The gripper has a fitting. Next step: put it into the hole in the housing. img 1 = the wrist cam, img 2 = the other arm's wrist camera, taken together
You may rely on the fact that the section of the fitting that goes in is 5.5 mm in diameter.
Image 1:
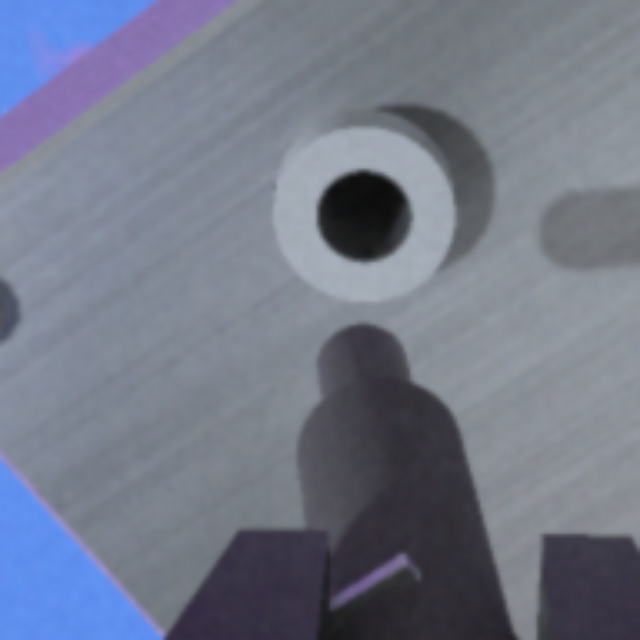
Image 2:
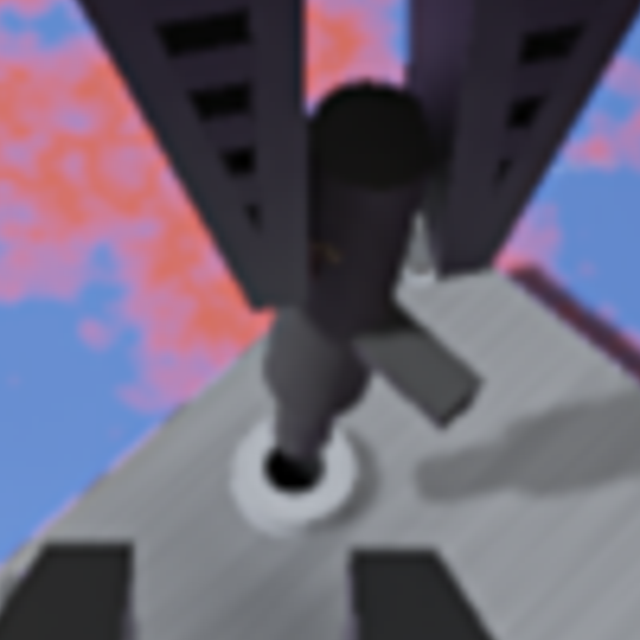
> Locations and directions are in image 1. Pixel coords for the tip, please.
(361, 363)
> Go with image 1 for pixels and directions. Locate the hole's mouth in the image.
(364, 216)
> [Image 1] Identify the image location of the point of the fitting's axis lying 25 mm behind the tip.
(406, 587)
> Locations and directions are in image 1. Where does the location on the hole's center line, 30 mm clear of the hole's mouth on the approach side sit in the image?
(359, 418)
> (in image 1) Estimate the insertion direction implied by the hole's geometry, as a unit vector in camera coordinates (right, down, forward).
[-0.03, -0.57, 0.82]
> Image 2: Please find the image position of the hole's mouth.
(294, 467)
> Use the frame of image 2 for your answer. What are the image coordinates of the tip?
(302, 433)
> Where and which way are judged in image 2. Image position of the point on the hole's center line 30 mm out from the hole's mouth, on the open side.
(295, 287)
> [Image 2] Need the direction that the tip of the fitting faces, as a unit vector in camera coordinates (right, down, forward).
[-0.09, 0.33, 0.94]
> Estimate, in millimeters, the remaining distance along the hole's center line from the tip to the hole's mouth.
13 mm
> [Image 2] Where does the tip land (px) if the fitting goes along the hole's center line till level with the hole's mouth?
(301, 505)
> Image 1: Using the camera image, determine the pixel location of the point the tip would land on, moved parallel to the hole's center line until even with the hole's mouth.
(363, 278)
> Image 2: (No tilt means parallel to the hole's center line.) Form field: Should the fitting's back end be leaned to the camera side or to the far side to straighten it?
The back end should be leaned 1.8° to the far side.
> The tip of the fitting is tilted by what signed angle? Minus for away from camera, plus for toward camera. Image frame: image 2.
-1.8°
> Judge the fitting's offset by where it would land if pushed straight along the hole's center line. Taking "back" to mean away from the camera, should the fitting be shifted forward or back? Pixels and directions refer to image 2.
back
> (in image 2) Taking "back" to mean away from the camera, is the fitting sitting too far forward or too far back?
too far forward
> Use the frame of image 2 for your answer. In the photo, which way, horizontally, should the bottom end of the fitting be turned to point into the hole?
Right
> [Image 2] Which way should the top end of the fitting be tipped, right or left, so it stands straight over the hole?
It should be tipped left.
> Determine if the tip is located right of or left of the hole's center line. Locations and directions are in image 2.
right
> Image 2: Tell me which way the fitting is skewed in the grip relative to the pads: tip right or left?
left
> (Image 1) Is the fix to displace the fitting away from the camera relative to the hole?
No
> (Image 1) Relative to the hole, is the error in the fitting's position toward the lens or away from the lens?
Away from the lens
